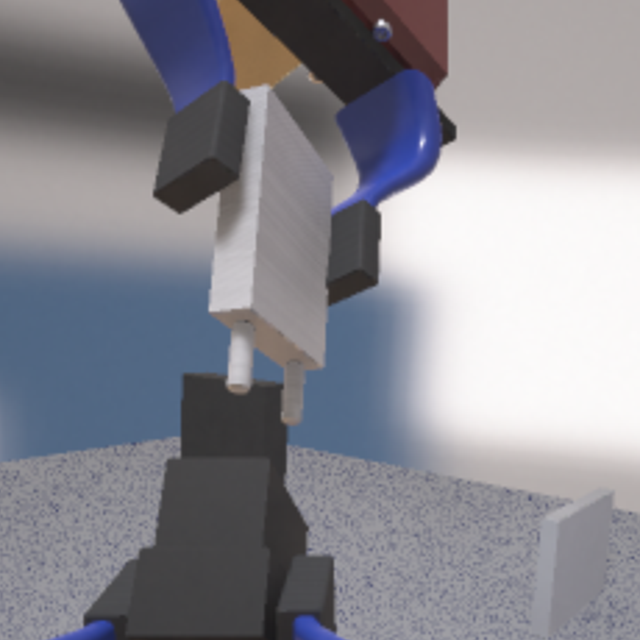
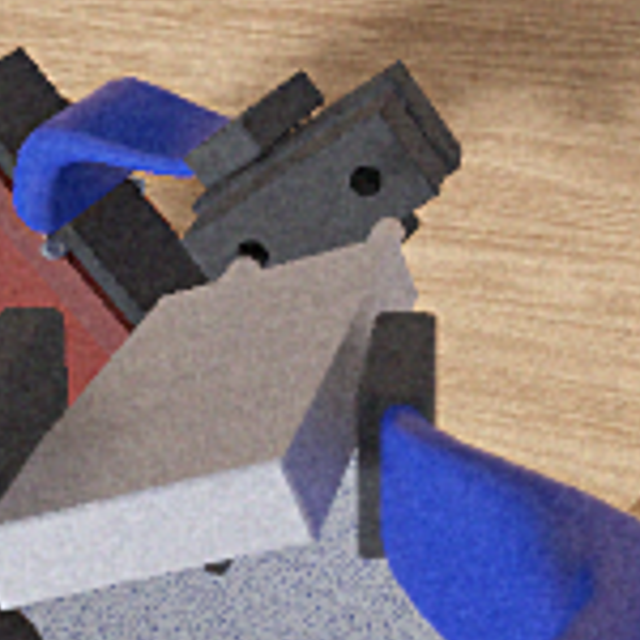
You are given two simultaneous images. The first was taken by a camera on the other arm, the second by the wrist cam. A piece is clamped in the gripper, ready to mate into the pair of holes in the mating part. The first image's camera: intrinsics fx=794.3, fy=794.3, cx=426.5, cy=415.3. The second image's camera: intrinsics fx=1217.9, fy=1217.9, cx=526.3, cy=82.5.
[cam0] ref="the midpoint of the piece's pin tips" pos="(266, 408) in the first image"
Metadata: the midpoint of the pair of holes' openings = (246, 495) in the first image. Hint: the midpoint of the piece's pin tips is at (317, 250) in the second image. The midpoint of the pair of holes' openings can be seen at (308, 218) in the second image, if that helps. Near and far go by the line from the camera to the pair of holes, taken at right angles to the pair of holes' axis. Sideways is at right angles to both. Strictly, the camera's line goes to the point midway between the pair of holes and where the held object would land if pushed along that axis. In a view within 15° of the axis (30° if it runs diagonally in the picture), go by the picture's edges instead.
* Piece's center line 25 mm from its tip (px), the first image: (275, 287)
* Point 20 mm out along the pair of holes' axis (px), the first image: (257, 390)
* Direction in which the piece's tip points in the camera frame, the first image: [-0.01, 0.96, -0.29]
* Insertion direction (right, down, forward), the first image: [-0.01, 0.91, -0.40]
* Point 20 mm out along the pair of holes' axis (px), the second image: (282, 268)
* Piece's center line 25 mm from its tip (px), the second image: (259, 342)
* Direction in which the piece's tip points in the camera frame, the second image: [0.10, -0.29, 0.95]
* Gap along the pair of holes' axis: 18.8 mm
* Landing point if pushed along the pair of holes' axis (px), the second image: (339, 205)
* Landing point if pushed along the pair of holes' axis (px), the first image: (257, 504)

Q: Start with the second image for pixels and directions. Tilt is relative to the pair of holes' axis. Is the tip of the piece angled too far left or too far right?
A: Too far right

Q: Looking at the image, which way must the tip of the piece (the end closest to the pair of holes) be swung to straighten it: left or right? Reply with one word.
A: left

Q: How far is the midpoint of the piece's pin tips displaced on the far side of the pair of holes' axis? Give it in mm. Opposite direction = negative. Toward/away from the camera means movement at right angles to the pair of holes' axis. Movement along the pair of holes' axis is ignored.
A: -4.0

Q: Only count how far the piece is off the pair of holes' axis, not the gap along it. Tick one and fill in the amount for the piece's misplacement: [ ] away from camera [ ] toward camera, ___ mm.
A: Toward camera, 4.0 mm

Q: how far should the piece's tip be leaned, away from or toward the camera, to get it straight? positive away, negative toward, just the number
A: +6°

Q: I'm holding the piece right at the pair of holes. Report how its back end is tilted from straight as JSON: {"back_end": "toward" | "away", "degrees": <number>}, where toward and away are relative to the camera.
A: {"back_end": "away", "degrees": 6}

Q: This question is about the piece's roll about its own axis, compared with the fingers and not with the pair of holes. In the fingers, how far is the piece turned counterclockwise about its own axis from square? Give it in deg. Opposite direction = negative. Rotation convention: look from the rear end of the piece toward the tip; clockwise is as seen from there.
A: +20

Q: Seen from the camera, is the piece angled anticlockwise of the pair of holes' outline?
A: No
